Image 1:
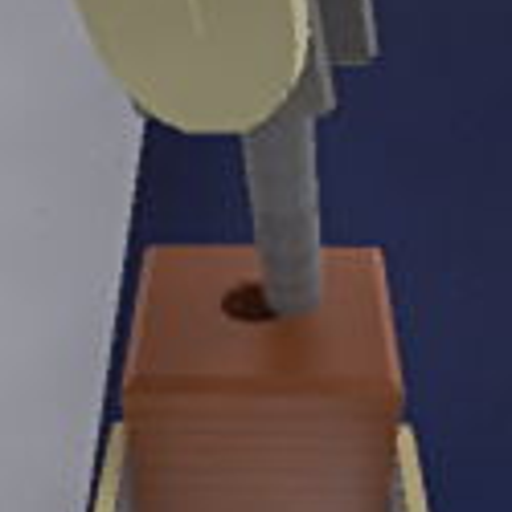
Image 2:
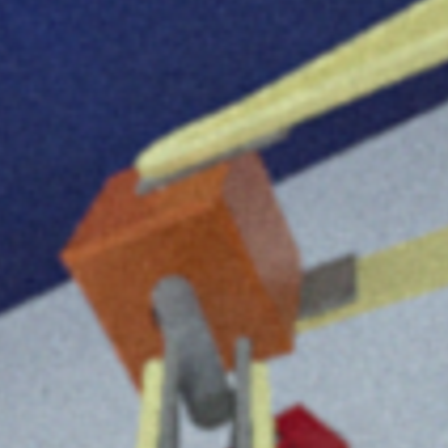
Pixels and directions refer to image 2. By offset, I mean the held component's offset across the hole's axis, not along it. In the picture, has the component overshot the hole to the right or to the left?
It has overshot to the left.

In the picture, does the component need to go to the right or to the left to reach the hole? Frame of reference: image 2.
It needs to go to the right.

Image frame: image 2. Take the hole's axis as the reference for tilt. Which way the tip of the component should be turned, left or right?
It should be turned to the right.

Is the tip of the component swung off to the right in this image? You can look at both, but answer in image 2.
No.

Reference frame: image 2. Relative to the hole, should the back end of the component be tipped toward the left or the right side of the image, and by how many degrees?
Toward the left side, 15.5 degrees

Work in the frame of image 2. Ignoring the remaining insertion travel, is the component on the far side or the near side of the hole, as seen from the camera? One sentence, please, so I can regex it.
It is on the near side.

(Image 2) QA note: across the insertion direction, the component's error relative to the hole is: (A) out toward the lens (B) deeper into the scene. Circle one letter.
A

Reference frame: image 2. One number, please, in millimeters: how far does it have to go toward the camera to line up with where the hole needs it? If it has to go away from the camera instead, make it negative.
-4.8 mm

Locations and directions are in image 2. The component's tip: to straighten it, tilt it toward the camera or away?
Toward, by 6.7°.

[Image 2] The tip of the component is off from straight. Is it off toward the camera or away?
away
